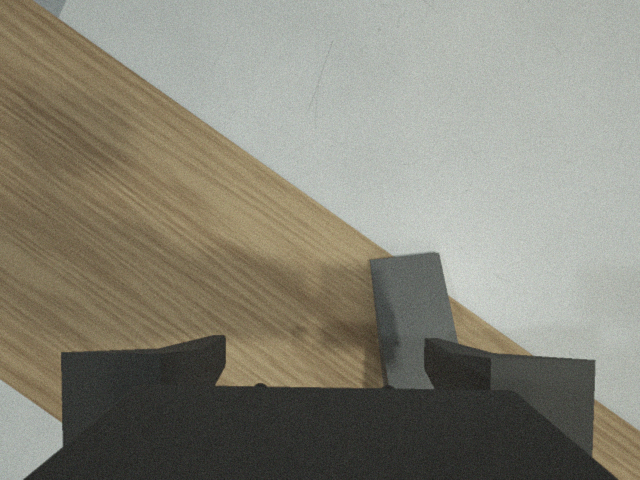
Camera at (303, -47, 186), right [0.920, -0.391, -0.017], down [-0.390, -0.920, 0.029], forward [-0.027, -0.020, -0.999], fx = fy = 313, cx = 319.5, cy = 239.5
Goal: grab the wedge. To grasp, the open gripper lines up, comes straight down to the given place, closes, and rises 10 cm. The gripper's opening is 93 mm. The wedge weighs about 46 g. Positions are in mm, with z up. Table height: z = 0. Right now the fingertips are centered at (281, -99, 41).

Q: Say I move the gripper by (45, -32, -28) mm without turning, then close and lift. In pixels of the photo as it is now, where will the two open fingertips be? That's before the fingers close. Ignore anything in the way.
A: (338, 352) and (506, 355)

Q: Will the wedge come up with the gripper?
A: Yes.

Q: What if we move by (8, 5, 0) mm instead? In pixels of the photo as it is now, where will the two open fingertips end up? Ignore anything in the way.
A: (236, 334) and (435, 337)

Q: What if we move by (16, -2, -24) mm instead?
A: (268, 326) and (439, 328)
